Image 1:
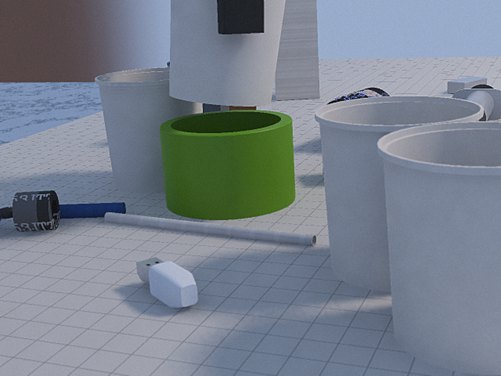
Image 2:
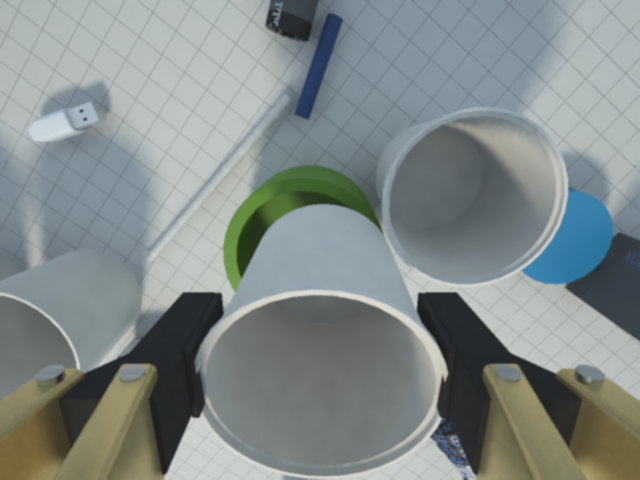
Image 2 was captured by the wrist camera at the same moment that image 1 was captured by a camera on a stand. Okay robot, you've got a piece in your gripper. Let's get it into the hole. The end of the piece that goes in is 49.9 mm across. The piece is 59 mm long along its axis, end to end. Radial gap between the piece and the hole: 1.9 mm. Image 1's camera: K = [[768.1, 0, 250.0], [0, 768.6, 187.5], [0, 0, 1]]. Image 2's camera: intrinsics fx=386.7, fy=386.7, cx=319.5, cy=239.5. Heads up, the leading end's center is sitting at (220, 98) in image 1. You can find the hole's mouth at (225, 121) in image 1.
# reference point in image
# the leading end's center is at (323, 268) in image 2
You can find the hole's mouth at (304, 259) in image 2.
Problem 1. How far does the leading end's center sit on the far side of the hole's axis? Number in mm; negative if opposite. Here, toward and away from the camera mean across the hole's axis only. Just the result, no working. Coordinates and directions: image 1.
+7.5
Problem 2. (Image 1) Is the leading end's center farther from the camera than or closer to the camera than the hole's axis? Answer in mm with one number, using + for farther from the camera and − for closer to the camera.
+7.5
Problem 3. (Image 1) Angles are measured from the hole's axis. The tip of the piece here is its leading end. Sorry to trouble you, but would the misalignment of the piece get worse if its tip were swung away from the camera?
No
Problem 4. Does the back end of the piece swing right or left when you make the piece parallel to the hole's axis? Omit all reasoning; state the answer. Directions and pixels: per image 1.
left
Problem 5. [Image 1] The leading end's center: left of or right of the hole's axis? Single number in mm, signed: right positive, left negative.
-2.0
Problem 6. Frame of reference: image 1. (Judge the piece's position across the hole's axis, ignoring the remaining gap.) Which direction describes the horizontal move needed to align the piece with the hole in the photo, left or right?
Right
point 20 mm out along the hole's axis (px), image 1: (223, 80)
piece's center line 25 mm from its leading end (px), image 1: (224, 47)
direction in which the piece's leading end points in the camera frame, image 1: [-0.09, 0.97, 0.23]
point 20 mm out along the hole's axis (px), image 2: (300, 279)
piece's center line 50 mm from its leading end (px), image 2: (320, 368)
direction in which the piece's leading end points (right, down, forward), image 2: [0.03, -0.43, 0.90]
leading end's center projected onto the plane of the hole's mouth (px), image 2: (324, 259)
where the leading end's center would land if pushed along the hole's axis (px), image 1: (221, 119)
